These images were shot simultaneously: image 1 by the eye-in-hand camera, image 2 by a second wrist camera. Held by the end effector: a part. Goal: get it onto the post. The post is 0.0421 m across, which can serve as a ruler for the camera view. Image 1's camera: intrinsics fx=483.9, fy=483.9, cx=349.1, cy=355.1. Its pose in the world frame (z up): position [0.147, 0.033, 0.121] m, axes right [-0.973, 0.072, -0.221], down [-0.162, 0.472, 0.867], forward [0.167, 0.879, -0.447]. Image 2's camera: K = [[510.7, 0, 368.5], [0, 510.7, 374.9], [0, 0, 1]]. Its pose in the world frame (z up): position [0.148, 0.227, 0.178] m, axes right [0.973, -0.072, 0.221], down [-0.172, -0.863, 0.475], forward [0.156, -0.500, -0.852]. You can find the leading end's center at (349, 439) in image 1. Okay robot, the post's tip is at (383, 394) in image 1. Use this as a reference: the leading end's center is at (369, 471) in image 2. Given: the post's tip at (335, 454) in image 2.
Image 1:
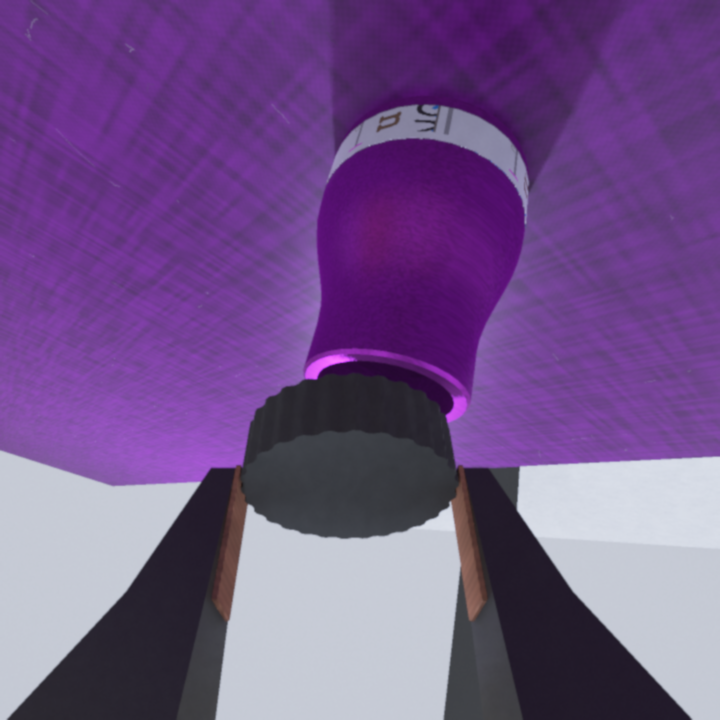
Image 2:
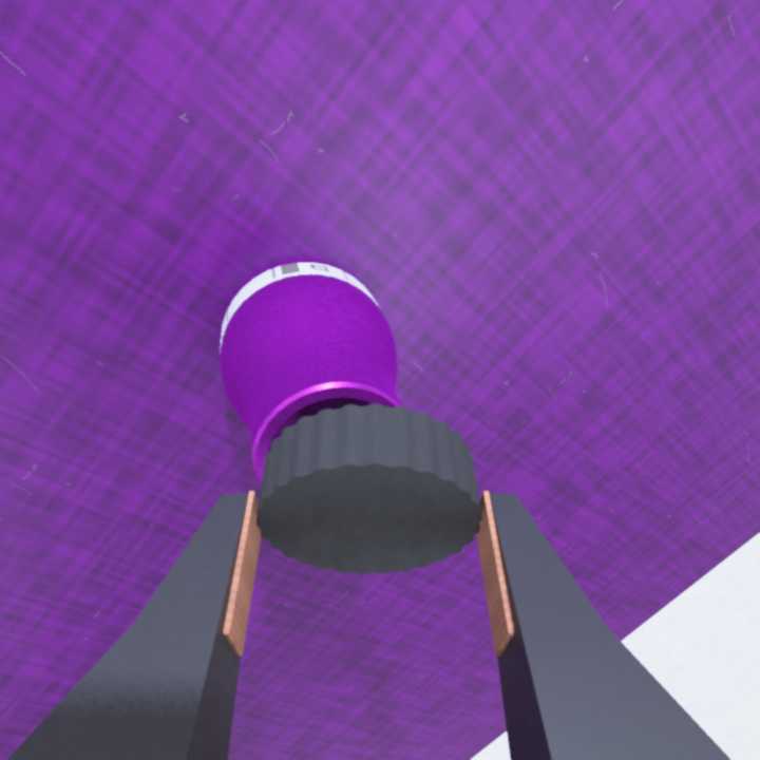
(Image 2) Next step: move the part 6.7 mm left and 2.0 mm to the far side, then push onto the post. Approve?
Not yet. Swing the part's back end 15.6° right and 14.2° to the near side, pivoting on its leading end. Then make that move, and guide it straight on.
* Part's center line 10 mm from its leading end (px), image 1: (349, 475)
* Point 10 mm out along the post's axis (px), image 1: (376, 432)
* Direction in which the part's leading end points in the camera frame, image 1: [0.00, -0.72, 0.70]
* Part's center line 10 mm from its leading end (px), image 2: (369, 509)
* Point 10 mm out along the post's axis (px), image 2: (342, 480)
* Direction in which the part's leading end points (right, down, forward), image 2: [0.00, -0.72, 0.70]
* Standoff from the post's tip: 12.1 mm
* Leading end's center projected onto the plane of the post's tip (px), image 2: (358, 441)
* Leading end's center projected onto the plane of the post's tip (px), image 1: (359, 394)
